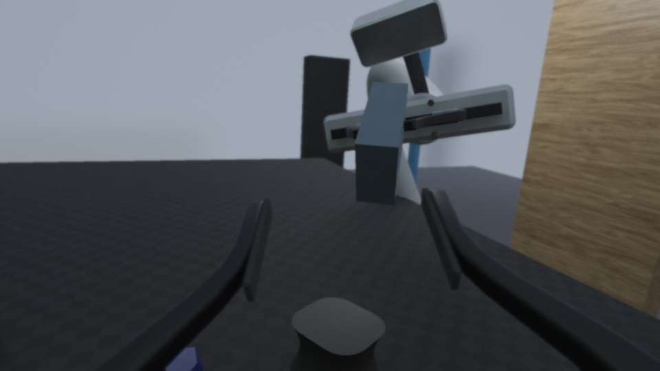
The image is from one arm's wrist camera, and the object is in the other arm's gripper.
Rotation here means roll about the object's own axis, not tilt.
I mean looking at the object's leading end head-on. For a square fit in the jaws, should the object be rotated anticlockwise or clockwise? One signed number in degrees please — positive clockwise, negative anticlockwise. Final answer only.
-16

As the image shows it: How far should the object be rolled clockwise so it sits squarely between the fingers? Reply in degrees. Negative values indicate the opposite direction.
-16

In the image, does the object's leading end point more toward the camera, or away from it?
toward

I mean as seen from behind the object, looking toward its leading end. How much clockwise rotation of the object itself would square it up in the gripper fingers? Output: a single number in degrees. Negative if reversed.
+16
